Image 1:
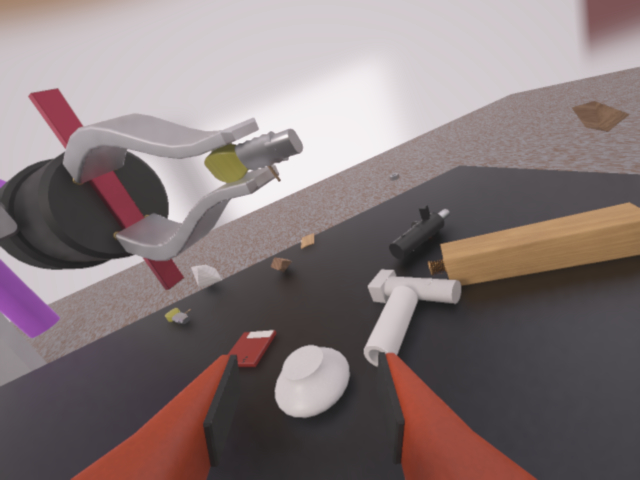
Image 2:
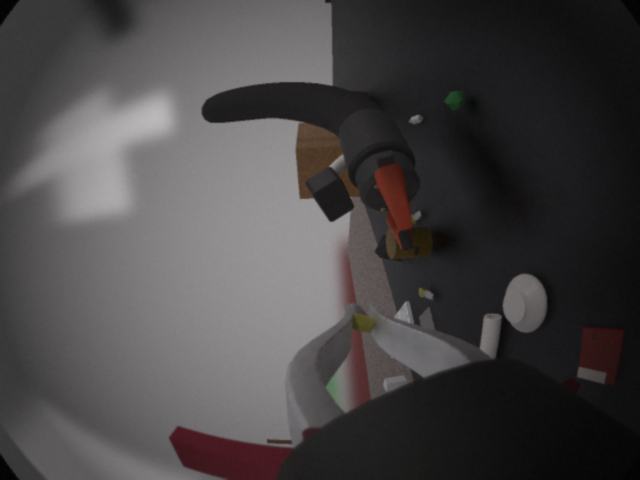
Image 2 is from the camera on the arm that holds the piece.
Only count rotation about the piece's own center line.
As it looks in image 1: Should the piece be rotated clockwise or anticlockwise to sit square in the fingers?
Clockwise
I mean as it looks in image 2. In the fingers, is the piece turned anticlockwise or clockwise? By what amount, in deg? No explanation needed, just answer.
16° clockwise
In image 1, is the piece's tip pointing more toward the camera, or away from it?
Toward
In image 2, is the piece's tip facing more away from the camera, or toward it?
Away
